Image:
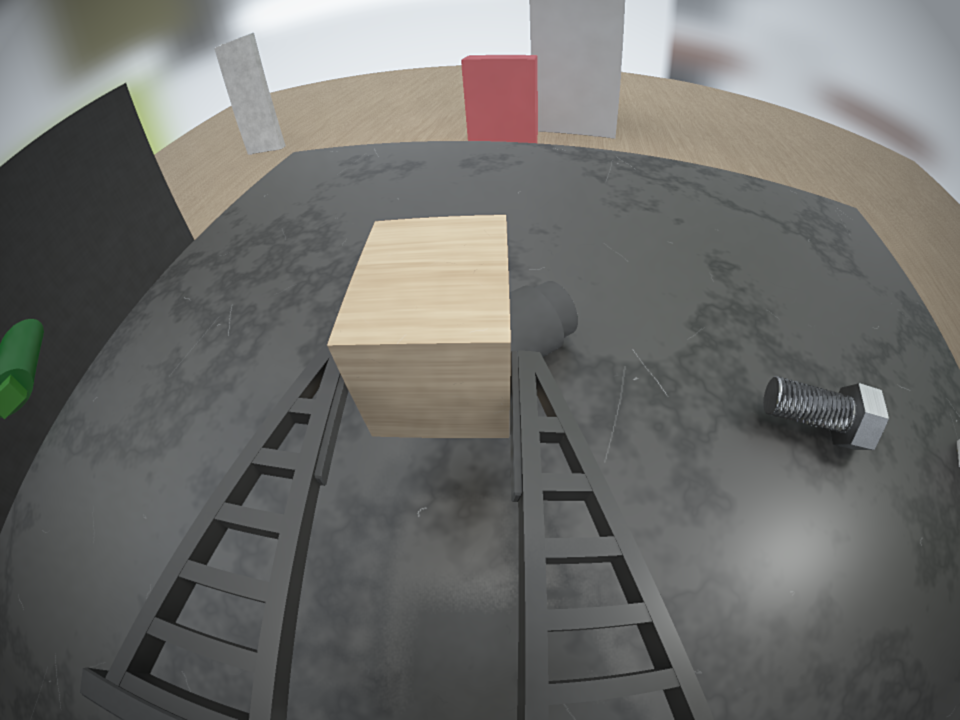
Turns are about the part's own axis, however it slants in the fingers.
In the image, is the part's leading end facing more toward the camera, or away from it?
away
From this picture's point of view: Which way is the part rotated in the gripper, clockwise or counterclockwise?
counterclockwise
